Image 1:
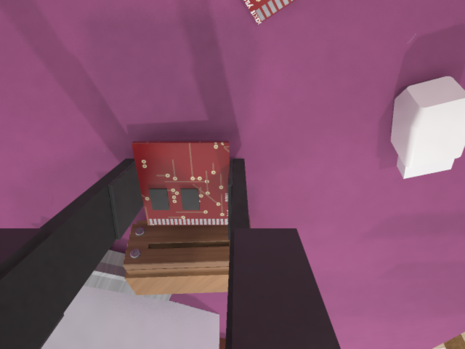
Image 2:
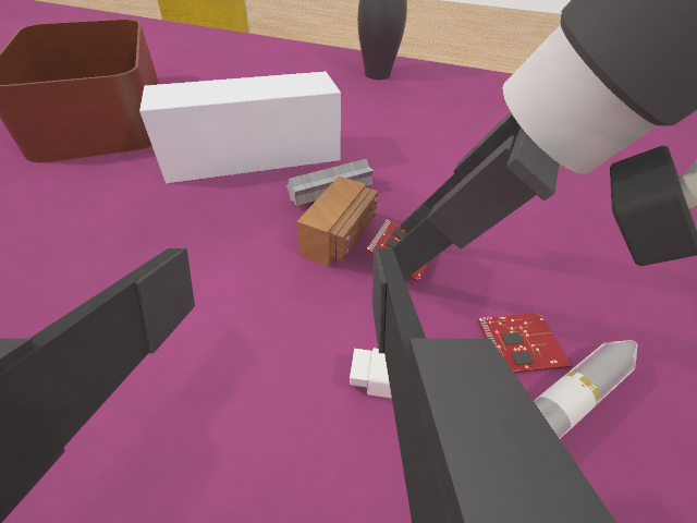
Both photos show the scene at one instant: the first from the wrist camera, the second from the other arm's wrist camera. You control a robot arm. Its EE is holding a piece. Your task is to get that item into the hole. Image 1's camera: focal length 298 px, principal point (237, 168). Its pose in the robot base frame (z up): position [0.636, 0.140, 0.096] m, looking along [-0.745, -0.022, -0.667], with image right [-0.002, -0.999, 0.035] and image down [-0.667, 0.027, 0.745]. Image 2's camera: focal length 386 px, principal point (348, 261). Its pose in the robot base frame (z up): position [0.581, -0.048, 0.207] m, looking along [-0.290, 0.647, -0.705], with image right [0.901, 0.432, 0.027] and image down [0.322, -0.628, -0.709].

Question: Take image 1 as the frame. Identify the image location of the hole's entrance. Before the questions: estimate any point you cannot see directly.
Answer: (189, 244)

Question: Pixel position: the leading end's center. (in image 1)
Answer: (189, 224)

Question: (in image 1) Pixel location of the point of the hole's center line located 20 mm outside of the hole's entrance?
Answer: (183, 224)

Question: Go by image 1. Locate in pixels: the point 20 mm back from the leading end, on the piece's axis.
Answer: (185, 190)

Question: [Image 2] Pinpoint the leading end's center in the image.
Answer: (376, 233)

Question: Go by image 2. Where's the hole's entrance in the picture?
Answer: (361, 223)

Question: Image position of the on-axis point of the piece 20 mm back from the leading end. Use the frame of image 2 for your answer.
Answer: (399, 247)

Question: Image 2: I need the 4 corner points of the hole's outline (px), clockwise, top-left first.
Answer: (372, 206), (372, 209), (349, 240), (349, 237)

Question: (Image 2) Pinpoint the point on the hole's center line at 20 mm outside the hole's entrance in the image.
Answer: (386, 231)

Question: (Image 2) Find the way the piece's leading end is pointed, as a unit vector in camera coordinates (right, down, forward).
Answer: [-0.84, -0.53, 0.06]

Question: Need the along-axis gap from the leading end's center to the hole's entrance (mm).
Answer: 13.6 mm

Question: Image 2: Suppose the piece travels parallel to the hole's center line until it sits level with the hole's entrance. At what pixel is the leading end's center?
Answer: (360, 228)

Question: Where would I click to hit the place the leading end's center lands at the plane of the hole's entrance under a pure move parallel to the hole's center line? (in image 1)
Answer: (192, 238)

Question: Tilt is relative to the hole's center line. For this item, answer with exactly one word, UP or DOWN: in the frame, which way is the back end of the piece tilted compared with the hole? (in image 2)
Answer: DOWN

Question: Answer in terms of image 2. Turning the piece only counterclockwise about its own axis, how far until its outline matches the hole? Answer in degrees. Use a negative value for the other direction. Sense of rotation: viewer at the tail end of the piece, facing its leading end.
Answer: +2

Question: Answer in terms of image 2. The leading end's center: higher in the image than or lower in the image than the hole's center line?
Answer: lower

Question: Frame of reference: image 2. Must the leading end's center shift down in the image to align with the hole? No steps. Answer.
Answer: no

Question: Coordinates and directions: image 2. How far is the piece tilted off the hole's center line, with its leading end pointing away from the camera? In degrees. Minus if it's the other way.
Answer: -12

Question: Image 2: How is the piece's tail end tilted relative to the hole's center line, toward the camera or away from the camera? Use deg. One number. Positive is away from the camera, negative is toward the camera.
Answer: +12

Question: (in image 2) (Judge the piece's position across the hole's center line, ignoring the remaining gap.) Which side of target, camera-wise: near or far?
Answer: Far.

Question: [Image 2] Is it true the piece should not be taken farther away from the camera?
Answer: Yes

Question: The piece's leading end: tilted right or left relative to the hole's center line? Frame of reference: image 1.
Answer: left

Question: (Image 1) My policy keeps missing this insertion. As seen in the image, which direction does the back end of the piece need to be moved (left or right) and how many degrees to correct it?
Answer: Left, 6 degrees
